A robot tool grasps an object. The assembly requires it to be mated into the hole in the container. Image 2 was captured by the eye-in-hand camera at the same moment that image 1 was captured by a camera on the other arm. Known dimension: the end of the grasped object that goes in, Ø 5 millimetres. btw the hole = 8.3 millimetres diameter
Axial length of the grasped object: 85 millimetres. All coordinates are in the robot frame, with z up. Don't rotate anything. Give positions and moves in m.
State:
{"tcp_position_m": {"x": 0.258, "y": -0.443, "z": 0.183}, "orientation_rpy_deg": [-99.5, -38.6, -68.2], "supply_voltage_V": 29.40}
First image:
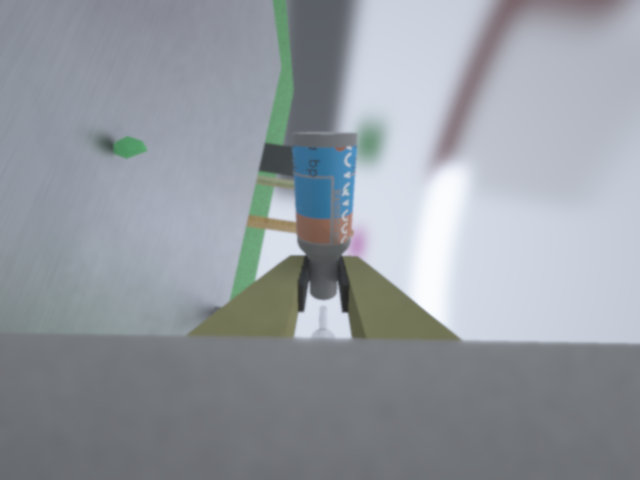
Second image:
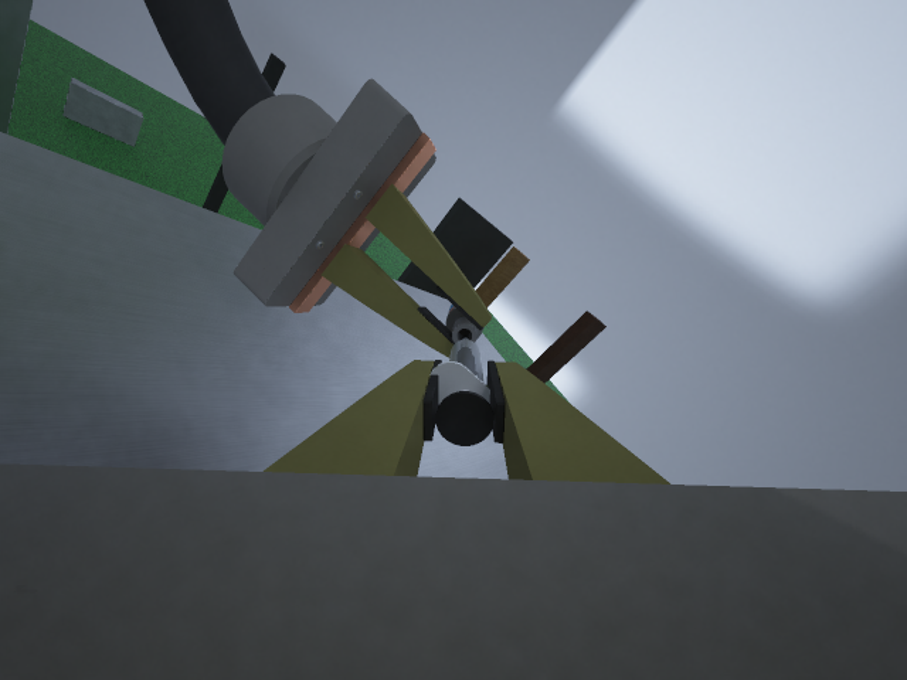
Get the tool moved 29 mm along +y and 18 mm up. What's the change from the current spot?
{"x": 0.000, "y": 0.029, "z": 0.018}
